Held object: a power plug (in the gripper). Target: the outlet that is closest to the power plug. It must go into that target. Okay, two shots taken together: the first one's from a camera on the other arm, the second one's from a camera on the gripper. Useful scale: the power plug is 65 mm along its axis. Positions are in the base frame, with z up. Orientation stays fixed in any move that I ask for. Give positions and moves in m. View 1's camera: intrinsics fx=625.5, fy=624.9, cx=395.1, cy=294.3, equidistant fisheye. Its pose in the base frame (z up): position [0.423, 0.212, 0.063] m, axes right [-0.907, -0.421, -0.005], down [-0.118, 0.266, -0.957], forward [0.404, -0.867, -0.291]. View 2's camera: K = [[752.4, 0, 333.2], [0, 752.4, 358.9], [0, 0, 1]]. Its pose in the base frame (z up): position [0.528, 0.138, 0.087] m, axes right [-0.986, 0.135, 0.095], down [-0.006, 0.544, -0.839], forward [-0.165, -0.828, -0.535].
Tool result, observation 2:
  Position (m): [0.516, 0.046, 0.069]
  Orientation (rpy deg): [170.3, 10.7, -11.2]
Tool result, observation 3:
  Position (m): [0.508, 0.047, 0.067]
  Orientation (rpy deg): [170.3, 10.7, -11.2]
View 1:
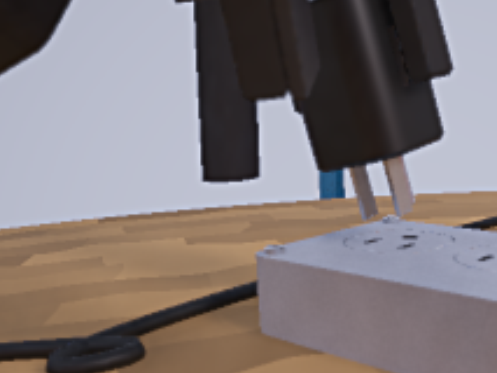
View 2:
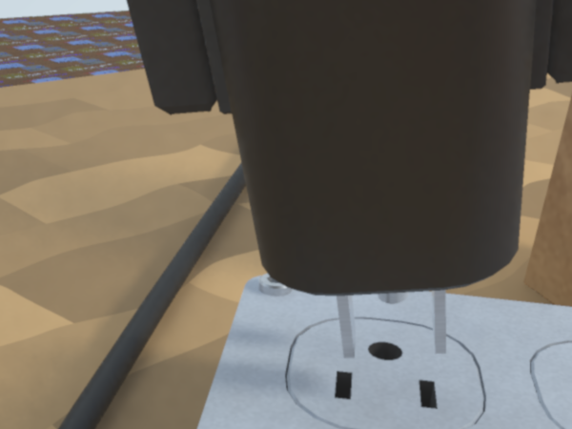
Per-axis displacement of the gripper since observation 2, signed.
[-0.008, 0.001, -0.002]

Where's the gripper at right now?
[0.508, 0.047, 0.067]

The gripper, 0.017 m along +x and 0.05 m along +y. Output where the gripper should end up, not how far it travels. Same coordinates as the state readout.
[0.525, 0.097, 0.067]
